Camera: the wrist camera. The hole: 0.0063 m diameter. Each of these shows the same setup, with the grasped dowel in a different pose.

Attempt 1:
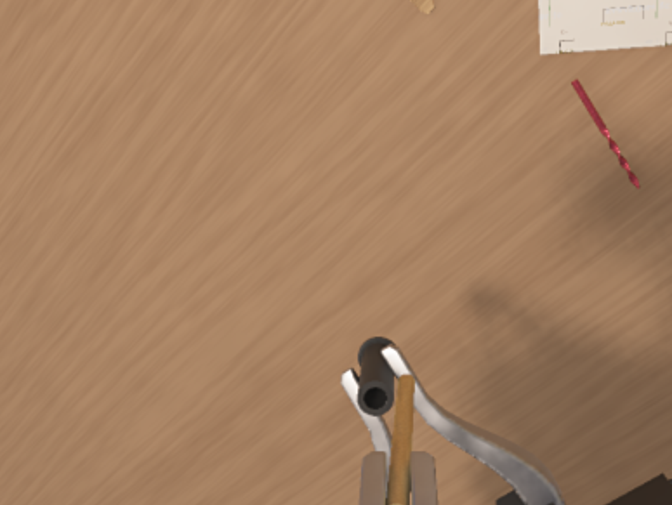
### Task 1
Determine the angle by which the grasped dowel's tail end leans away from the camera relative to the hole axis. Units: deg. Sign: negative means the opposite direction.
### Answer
0

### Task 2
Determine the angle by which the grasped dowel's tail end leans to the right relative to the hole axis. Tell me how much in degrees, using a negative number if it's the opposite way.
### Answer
-3

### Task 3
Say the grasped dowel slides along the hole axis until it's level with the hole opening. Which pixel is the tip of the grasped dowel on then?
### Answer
(406, 378)

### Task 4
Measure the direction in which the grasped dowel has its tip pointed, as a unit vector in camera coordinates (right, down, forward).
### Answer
[0.04, -0.13, 0.99]

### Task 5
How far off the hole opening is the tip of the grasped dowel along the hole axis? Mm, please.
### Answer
1.7 mm

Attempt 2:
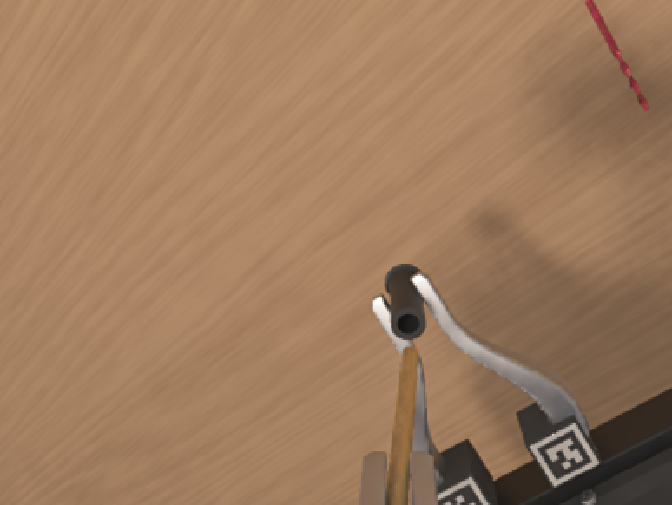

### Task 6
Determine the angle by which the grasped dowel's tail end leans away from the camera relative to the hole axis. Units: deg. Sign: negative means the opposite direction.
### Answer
4

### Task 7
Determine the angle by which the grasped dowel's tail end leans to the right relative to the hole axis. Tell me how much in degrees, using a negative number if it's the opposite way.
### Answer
-6

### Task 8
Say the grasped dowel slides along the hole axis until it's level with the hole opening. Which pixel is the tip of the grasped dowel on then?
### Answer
(408, 333)

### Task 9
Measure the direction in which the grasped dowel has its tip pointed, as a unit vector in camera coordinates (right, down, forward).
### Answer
[0.06, -0.33, 0.94]

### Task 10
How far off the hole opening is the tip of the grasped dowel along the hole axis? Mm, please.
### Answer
10.3 mm

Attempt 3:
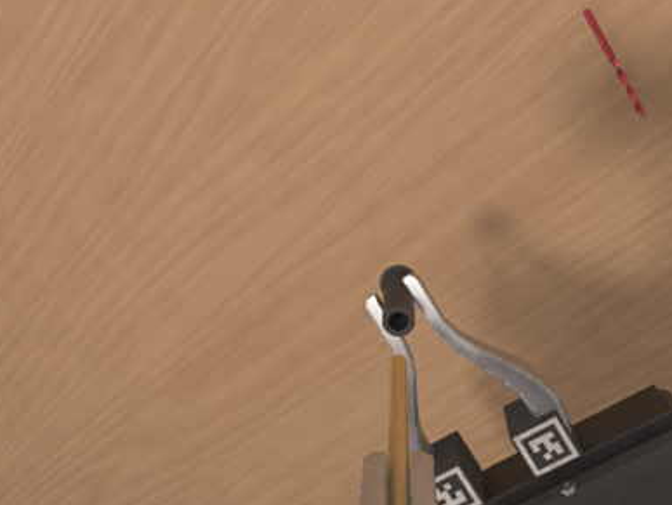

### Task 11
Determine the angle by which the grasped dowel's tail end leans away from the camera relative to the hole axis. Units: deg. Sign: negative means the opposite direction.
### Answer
0

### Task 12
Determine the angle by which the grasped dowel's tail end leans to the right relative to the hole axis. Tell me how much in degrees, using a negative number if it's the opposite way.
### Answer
0

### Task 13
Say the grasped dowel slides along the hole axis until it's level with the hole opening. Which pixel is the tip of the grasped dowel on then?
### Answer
(398, 321)

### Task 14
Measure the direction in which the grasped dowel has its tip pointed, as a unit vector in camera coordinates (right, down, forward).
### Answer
[-0.01, -0.27, 0.96]

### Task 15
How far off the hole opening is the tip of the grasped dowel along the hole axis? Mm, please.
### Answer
21.3 mm

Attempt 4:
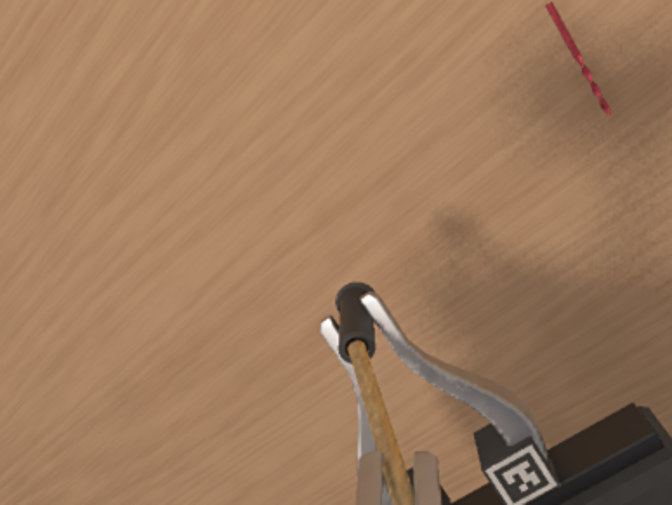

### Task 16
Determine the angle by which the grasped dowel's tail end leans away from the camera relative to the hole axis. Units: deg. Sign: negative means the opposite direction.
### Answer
7

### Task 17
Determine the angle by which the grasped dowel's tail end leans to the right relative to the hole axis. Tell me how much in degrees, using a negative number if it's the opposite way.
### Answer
11

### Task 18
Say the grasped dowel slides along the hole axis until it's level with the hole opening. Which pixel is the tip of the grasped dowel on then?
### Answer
(356, 341)

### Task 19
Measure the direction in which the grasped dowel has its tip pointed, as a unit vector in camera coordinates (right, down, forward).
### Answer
[-0.26, -0.38, 0.89]

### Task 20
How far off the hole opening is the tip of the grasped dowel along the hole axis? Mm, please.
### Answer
3.4 mm

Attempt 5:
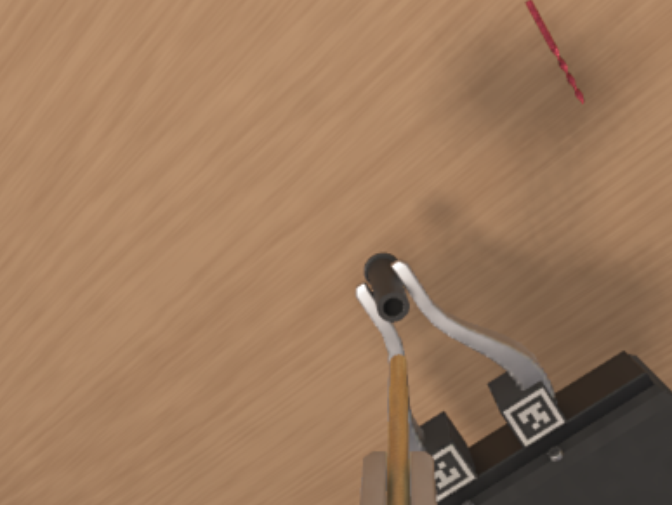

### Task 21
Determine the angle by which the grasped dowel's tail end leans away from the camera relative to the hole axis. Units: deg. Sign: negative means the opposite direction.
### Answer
-3

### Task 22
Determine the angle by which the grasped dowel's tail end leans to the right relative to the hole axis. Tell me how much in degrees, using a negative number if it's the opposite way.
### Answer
-8

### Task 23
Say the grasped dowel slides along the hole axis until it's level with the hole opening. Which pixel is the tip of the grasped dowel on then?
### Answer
(386, 316)

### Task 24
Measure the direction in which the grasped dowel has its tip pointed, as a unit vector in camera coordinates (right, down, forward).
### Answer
[-0.01, -0.27, 0.96]

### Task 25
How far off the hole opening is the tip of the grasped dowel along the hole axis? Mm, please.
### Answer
24.5 mm

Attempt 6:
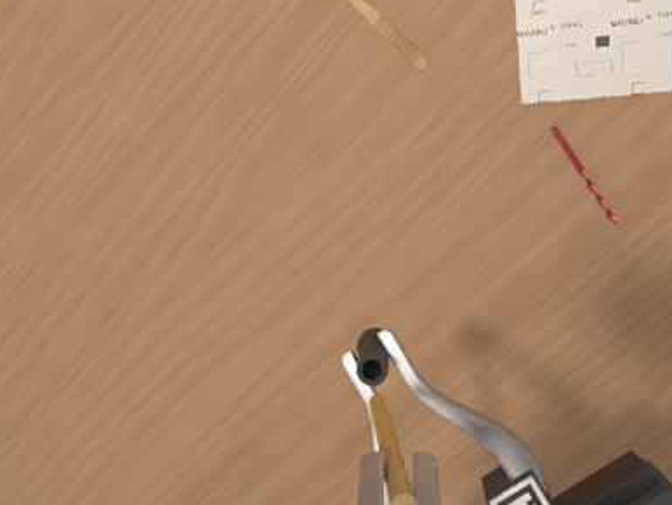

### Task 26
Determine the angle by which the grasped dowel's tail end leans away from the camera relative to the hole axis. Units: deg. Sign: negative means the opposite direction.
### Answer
-1

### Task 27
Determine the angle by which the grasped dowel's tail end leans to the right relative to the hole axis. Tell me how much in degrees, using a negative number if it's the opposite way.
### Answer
7

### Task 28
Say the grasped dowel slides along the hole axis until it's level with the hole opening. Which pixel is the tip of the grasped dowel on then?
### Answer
(380, 371)

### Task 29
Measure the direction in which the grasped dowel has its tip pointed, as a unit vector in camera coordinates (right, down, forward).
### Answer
[-0.13, 0.01, 0.99]

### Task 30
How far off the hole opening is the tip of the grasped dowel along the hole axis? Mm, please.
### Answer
25.9 mm

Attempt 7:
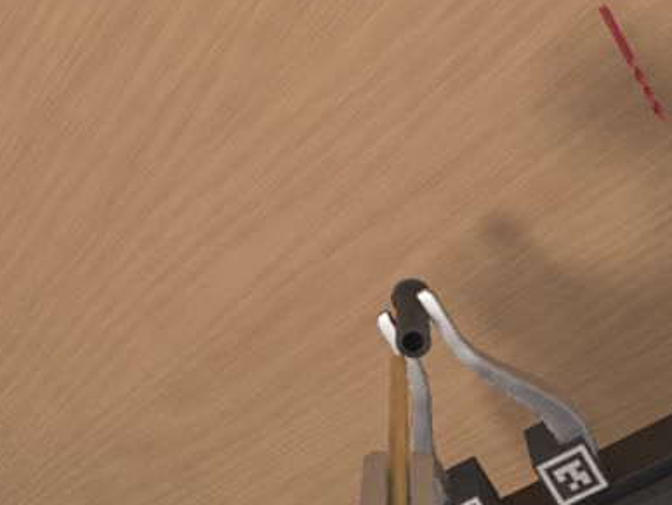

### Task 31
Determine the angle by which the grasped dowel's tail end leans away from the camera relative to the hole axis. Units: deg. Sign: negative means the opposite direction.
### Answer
0

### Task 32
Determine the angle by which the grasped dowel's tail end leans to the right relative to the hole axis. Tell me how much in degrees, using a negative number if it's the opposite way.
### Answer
0

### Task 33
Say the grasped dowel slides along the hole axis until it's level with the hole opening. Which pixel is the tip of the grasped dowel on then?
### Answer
(398, 347)

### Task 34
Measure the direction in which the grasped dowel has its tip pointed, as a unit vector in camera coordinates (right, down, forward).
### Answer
[-0.01, -0.27, 0.96]

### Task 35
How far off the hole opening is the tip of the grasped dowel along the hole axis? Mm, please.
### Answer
7.2 mm

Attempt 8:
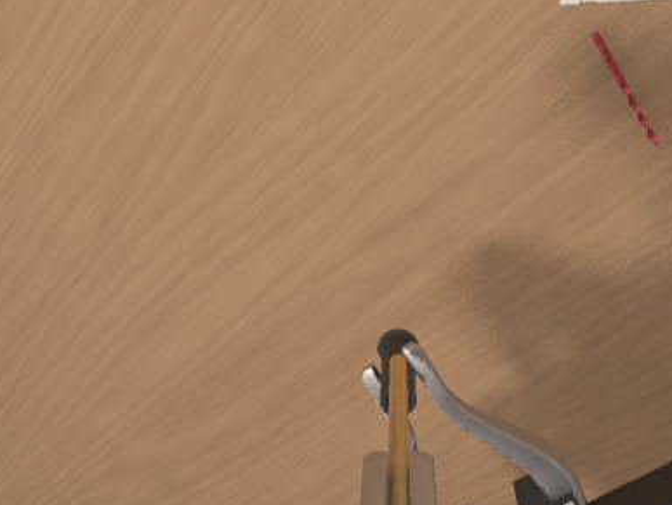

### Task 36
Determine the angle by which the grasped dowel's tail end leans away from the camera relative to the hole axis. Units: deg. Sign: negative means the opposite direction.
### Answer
0

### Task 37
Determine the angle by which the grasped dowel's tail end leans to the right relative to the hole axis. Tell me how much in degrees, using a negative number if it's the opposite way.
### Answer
0

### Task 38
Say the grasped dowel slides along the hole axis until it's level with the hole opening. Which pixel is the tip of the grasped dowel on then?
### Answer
(398, 361)

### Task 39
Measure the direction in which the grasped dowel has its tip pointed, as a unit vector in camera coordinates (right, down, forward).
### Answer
[-0.01, -0.27, 0.96]

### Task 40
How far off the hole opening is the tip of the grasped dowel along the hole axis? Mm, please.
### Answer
0.2 mm
